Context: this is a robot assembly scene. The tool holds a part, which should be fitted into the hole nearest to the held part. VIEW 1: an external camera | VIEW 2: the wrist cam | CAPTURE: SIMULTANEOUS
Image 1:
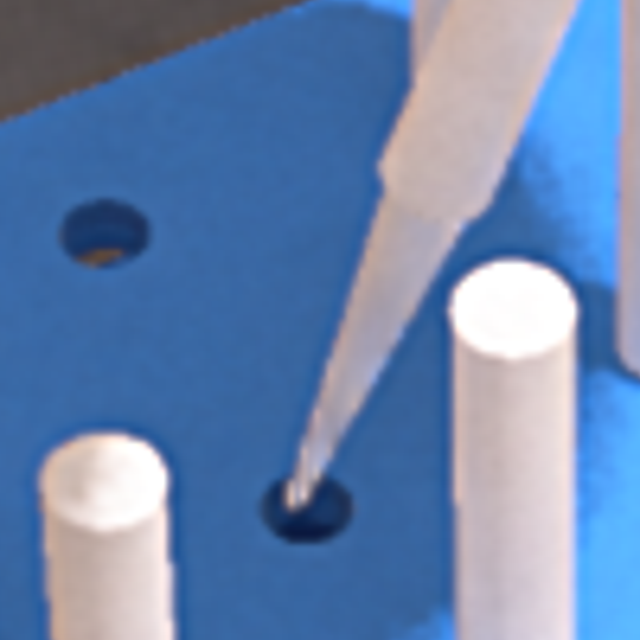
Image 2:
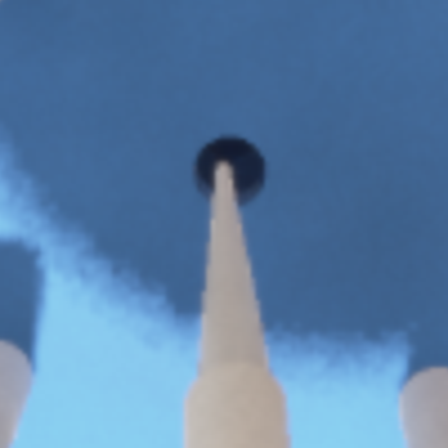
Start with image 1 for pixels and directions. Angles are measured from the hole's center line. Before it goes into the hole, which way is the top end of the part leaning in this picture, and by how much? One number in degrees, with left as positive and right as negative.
-17°
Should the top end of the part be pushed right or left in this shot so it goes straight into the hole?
Left.
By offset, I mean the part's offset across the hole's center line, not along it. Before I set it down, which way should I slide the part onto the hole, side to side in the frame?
Right
